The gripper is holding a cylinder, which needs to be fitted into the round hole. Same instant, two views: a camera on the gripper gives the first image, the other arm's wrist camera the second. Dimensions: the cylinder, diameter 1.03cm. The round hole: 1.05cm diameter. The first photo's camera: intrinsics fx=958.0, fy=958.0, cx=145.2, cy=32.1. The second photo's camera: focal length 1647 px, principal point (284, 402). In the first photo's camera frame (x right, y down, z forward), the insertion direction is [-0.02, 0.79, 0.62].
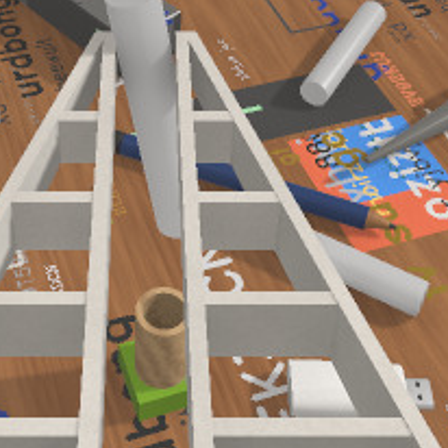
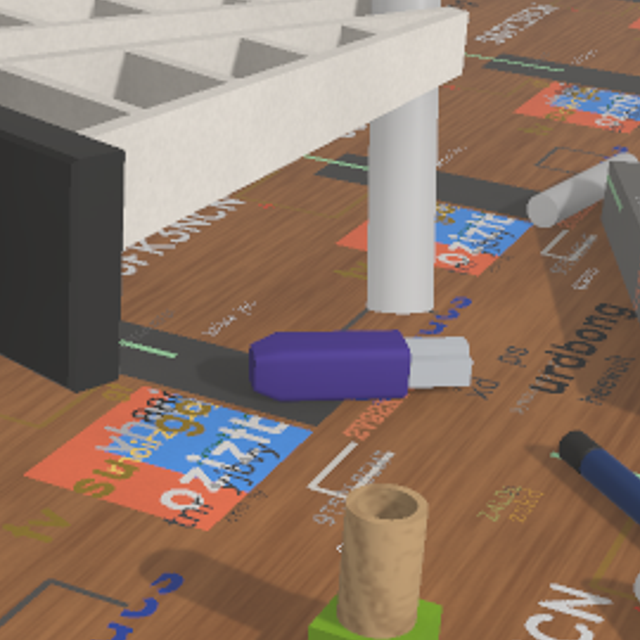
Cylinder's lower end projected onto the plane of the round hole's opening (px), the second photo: (380, 517)
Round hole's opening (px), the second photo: (386, 503)
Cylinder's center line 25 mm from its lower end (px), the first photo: (160, 127)
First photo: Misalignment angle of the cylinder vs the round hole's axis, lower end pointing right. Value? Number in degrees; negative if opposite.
12
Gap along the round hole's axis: 37.9 mm
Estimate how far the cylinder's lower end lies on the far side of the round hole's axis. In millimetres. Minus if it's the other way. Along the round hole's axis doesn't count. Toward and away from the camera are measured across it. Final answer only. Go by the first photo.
-4.2
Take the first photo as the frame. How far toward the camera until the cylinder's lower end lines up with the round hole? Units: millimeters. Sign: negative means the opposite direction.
-4.2
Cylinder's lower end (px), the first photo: (180, 221)
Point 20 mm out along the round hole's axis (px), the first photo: (166, 258)
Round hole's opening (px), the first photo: (164, 310)
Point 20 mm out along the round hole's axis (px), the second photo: (396, 397)
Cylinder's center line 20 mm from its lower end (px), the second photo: (402, 178)
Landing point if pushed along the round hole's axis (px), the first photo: (174, 326)
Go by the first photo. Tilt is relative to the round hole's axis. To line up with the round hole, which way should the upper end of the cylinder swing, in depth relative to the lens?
Toward the lens
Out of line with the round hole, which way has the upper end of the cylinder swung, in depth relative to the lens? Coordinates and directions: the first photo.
Away from the lens
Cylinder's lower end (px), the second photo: (399, 307)
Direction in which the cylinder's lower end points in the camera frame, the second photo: [0.00, 0.97, 0.23]
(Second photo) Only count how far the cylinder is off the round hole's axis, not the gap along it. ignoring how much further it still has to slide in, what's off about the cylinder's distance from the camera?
it's too close
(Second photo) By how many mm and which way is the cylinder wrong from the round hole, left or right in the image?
0.8 mm left
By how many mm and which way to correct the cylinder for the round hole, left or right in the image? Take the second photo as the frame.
0.8 mm right
